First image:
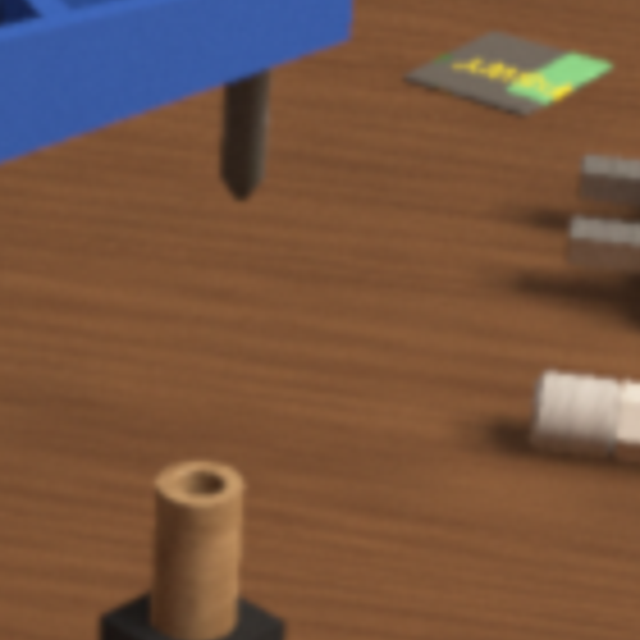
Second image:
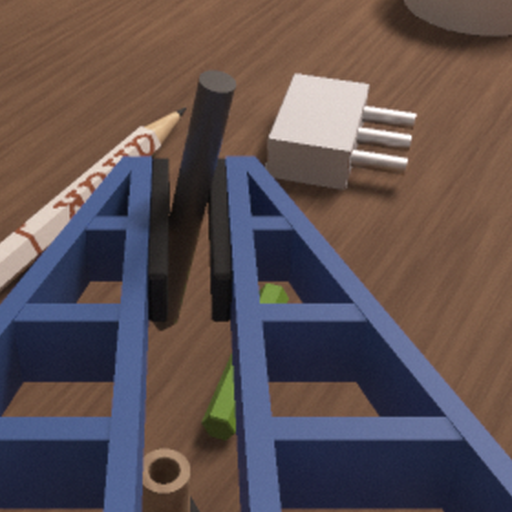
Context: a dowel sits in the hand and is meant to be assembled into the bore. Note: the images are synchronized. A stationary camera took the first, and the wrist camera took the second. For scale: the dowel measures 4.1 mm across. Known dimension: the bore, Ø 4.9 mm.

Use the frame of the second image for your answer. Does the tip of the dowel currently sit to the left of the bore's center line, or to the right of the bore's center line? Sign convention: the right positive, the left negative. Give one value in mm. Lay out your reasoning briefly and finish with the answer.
Leading end at (161, 327), bore at (164, 470)
Gap along the axis ≈ 29.0 mm
Pushed straight in, it lands at (163, 457)
Its miss has a component of 0.1 px to the left
Scale that way ≈ 6.37 px/mm
Offset = 0.1 / 6.37 = 0.0 mm
Final answer: 0.0
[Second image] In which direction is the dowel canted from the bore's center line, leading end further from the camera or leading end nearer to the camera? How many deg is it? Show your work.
If it were straight, the dowel would be seen about 45° from end-on
It's seen about 41° from end-on
Its upper end leans 45 - 41 = 4° nearer to the camera, so its leading end points further from the camera
Final answer: 4° further
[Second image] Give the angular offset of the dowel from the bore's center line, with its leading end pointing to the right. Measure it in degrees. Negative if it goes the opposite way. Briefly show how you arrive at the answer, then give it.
Leading end at (161, 327)
30 mm back along its center line: (199, 160)
If it were straight, that would be at (157, 147)
The difference has a component of 41.5 px to the right
At about 8.52 px/mm, that's 41.5 / 8.52 = 4.9 mm
Its upper end leans asin(4.9 / 30) = 9° that way, so its leading end points to the left
Final answer: -9
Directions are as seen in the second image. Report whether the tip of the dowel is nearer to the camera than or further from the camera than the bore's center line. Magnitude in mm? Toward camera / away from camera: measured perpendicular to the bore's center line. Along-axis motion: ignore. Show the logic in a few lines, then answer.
The second image: leading end at (161, 327), bore at (164, 470)
The first image: leading end at (240, 197), bore at (199, 482)
Let g be the gap along the axis, d the offset away from the second image's camera, and s the offset to the right in the second image
s ≈ 0.0 mm
In the second image it looks 19.1 mm out along the axis: 0.59 g + 0.81 d = 19.1
In the first image it looks 25.7 mm out along the axis: 0.87 g + 0.21 d - 0.46 s = 25.7
Solving: g = 28.9 mm, d = 2.5 mm
Final answer: 2.5 mm further
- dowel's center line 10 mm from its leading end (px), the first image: (246, 102)
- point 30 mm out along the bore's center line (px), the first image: (215, 191)
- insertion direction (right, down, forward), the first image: [-0.02, 0.86, 0.50]
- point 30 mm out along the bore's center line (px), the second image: (161, 335)
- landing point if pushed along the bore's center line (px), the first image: (224, 478)
